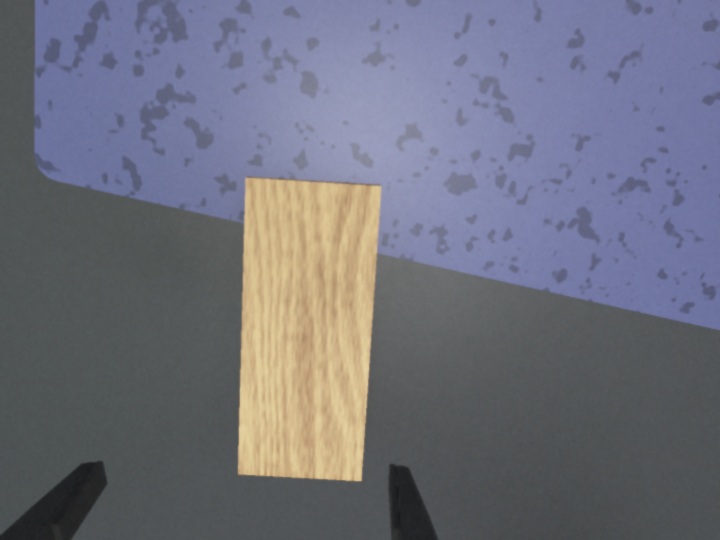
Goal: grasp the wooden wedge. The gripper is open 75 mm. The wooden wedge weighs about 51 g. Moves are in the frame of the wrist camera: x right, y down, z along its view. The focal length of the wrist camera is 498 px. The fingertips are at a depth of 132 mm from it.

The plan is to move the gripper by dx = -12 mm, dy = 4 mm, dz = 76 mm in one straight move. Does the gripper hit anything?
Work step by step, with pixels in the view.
Path of the gripper's tip: (247, 473) to (259, 407)
Height above the table: 81 mm to 12 mm
After 66 mm, a finger hits the wooden wedge at (353, 422).
Answer: Yes
